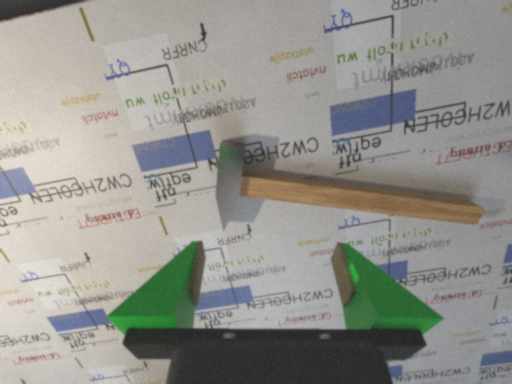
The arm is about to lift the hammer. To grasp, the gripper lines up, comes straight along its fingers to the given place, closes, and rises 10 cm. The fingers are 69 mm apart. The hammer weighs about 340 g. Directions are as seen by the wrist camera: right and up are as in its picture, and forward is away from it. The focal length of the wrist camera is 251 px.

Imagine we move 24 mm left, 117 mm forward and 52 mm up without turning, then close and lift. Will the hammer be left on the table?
Yes

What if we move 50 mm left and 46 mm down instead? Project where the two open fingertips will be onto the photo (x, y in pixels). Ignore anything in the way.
(111, 336) and (241, 336)

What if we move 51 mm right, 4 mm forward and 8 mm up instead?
(298, 232) and (422, 233)

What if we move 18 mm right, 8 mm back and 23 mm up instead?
(238, 206) and (374, 208)

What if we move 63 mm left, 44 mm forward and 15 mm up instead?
(128, 213) and (226, 215)

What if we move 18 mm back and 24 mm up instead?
(196, 205) and (345, 207)

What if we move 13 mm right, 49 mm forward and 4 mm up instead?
(235, 228) and (330, 229)

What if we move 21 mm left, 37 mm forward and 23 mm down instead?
(183, 270) and (285, 271)

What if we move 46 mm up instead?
(204, 161) and (333, 164)
